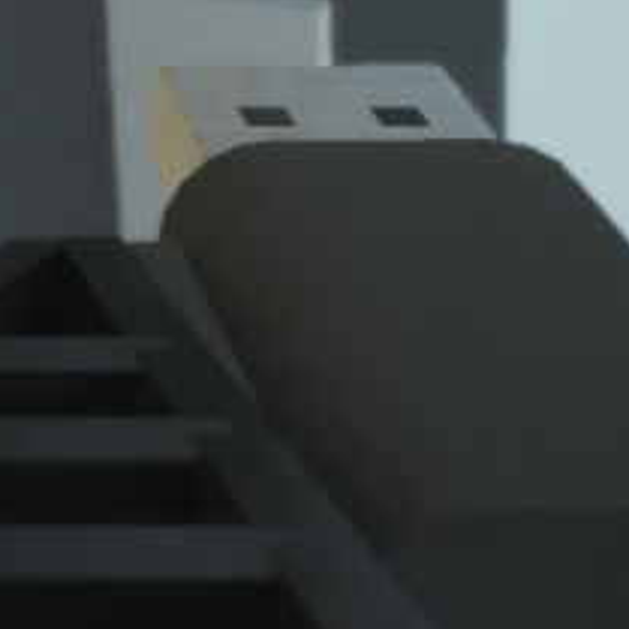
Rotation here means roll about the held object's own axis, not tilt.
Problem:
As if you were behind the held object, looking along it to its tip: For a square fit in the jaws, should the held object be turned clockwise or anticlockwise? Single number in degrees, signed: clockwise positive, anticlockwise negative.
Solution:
0
